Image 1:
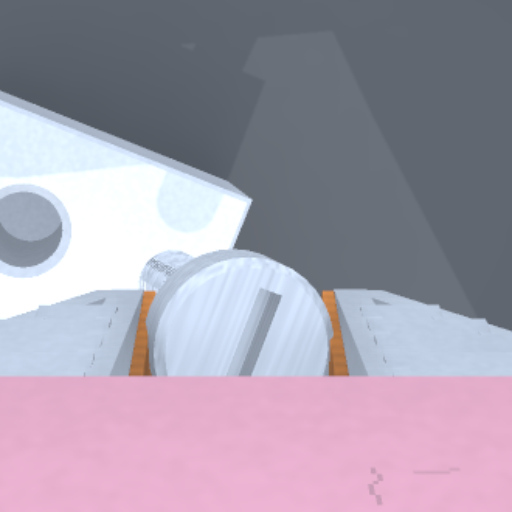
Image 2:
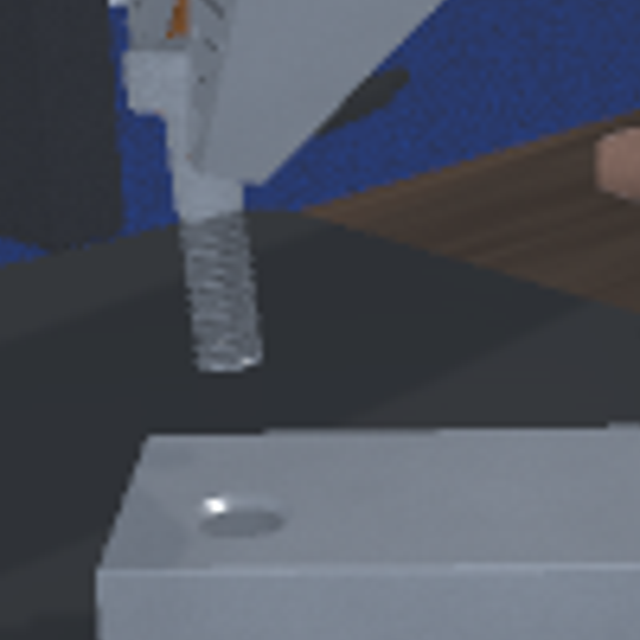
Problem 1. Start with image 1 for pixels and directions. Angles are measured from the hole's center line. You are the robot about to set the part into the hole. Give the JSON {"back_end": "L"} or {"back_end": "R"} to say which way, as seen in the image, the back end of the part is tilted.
{"back_end": "R"}

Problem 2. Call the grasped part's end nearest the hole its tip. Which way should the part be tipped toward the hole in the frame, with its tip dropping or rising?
rising

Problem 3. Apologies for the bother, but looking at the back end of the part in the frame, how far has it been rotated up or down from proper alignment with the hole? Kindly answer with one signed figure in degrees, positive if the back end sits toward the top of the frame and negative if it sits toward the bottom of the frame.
+2.9°

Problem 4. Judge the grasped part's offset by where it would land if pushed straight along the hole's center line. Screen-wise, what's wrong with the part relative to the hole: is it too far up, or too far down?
It's too far down on the screen.

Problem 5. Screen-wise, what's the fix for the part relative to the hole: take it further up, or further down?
Take it further up on the screen.

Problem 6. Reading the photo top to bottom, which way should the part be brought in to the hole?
Toward the top

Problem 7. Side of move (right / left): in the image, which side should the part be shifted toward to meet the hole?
Left
